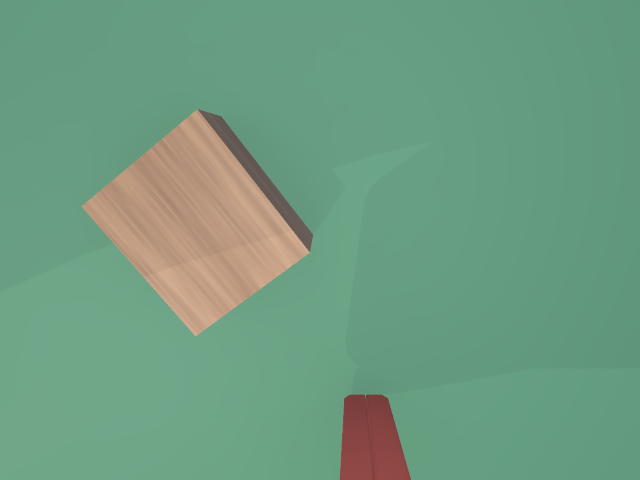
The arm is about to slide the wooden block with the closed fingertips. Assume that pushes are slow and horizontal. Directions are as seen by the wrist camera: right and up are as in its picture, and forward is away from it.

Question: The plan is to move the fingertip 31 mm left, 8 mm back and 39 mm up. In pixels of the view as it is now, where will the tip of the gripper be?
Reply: (249, 261)

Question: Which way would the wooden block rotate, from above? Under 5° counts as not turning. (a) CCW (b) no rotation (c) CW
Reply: b

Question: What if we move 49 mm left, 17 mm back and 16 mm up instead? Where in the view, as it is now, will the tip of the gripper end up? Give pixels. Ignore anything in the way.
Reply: (164, 360)

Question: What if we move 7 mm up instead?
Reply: (365, 374)
